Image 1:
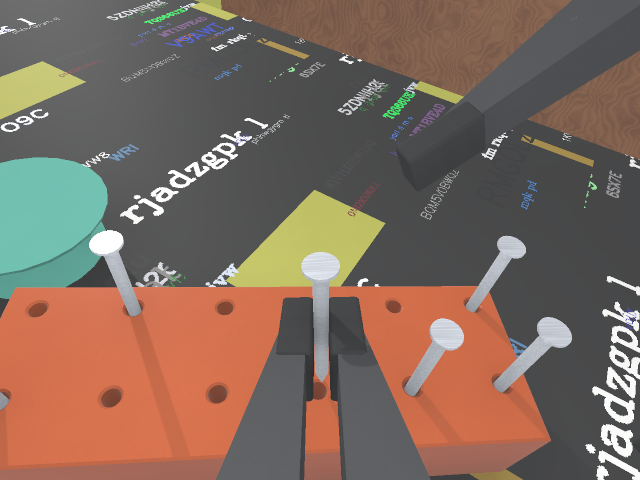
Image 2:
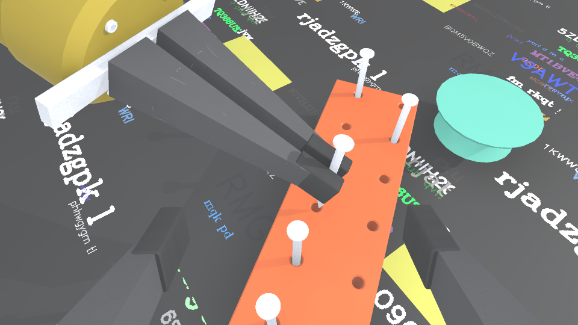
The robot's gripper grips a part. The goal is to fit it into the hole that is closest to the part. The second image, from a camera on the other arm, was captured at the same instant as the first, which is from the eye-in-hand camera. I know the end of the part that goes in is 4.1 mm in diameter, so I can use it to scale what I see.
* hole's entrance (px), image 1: (318, 389)
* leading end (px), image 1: (321, 381)
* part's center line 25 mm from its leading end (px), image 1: (321, 335)
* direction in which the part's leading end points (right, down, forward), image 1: [0.01, 0.74, 0.67]
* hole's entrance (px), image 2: (316, 206)
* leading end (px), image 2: (319, 207)
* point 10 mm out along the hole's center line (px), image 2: (317, 197)
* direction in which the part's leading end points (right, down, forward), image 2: [-0.14, 0.63, 0.77]
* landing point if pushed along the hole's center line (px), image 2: (318, 209)
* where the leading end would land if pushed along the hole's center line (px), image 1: (321, 384)
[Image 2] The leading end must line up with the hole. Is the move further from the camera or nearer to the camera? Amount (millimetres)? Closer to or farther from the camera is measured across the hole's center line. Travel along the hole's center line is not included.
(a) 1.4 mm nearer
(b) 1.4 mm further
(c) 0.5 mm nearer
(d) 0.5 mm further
b
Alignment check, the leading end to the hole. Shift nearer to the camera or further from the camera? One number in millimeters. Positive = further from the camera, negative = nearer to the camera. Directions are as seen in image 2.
+1.4
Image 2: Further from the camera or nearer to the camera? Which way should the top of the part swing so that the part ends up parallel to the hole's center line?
nearer
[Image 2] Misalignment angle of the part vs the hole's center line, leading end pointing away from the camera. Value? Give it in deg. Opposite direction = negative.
-5
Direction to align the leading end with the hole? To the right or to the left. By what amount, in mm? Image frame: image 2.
1.6 mm left
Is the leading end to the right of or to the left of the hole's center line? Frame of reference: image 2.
right
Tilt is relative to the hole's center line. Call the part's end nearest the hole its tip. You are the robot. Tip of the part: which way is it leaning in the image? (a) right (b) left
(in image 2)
b
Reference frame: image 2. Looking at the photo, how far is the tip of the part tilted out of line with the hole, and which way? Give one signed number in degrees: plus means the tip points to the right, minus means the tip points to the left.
-7°
